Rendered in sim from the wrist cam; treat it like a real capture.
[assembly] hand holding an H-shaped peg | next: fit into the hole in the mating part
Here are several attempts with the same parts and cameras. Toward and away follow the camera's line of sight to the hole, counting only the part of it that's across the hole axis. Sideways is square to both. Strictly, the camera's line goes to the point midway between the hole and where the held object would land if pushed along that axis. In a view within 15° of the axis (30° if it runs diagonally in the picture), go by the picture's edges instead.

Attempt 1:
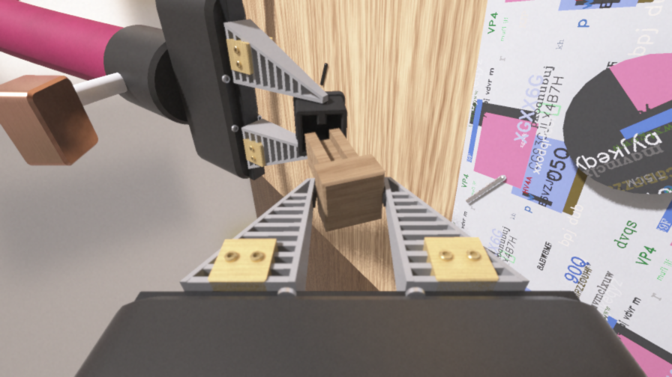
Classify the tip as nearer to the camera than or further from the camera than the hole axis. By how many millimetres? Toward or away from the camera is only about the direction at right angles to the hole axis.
Further, 5 mm
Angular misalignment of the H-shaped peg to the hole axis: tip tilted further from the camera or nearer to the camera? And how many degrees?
Nearer, 1°
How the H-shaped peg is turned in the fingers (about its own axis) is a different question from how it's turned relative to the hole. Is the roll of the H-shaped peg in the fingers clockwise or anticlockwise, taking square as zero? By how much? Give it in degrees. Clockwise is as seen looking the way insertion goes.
0°
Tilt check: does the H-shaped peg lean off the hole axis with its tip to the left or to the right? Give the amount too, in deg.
Left, 11°
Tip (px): (323, 146)
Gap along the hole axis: 6 mm

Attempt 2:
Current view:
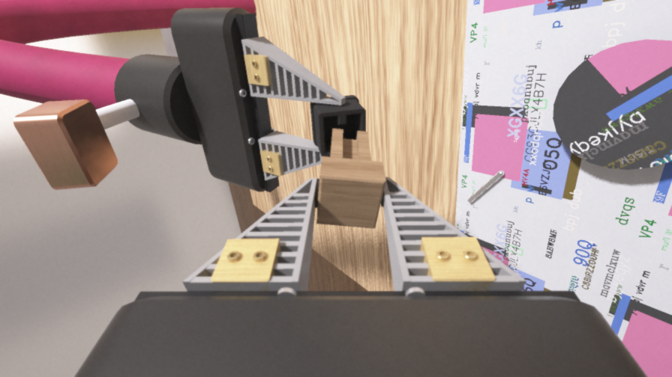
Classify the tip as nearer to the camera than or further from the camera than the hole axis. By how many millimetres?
Further, 2 mm
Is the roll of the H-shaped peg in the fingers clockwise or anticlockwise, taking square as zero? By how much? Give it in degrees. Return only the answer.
Clockwise, 7°
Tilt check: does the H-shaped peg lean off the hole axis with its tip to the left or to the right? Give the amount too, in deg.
Right, 14°
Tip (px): (348, 145)
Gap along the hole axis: 13 mm

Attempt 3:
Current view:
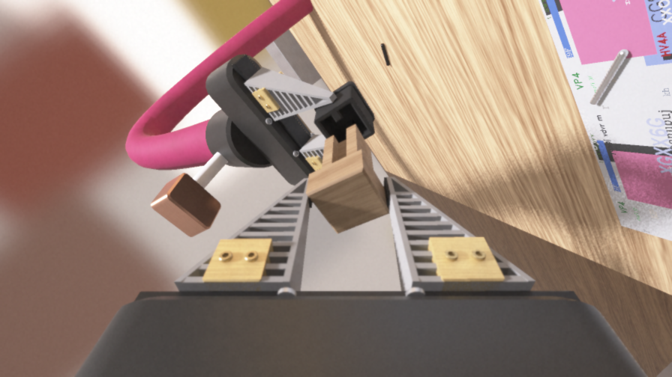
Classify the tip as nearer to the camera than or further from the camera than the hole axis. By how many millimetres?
Further, 2 mm
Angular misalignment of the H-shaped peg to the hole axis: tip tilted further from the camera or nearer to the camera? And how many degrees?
0°
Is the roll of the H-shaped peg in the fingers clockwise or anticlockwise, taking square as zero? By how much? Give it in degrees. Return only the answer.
Anticlockwise, 28°
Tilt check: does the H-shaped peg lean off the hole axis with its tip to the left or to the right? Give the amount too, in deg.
0°
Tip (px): (348, 145)
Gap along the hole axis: 20 mm

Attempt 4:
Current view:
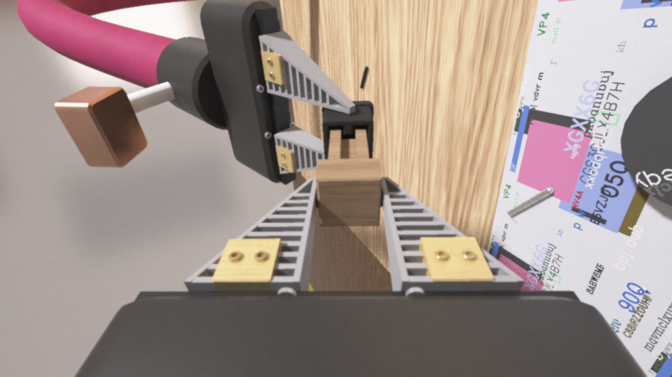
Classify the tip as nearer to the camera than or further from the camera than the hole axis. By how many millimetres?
0 mm
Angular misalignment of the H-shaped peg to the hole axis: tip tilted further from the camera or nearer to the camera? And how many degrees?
0°
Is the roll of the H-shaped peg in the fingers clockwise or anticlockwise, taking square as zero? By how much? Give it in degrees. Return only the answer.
0°
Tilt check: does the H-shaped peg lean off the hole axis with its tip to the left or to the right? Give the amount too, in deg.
0°
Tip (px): (348, 145)
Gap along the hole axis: 2 mm

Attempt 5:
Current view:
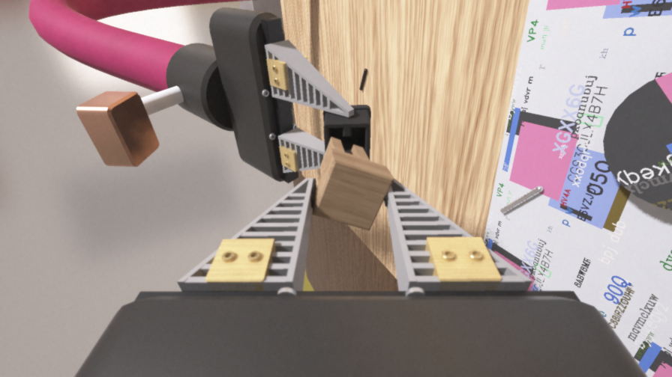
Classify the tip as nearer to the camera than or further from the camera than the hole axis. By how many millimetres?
0 mm
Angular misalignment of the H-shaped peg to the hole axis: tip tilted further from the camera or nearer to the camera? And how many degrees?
Further, 12°
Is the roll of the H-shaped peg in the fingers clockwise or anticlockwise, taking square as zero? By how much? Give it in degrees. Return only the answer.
Clockwise, 22°
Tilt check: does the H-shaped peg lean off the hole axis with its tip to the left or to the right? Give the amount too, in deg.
Left, 6°
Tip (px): (341, 157)
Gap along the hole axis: 16 mm

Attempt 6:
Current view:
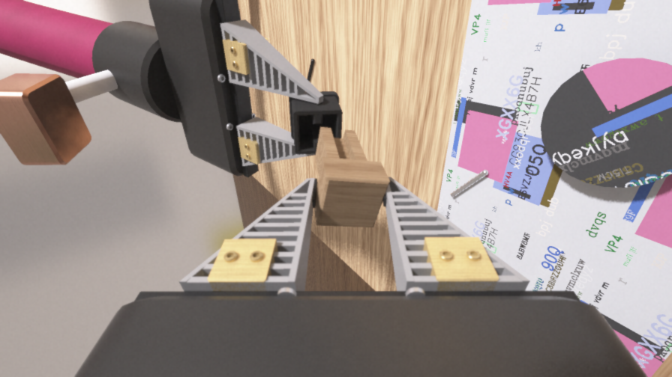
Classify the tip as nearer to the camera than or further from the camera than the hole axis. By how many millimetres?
Further, 3 mm
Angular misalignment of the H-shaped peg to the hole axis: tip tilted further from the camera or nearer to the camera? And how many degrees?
0°
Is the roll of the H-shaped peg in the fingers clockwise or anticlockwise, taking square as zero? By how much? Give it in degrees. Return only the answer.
Clockwise, 13°
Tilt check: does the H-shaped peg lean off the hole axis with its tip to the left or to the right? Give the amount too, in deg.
0°
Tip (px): (334, 144)
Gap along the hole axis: 13 mm
